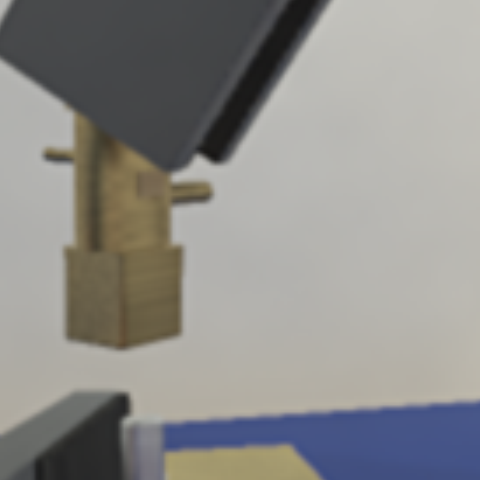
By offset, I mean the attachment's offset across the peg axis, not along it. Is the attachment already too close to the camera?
No
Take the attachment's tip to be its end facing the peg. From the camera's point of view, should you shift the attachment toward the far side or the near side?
The near side
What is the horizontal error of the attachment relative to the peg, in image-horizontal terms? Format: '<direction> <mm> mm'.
left 1.8 mm
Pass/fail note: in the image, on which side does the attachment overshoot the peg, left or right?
Left
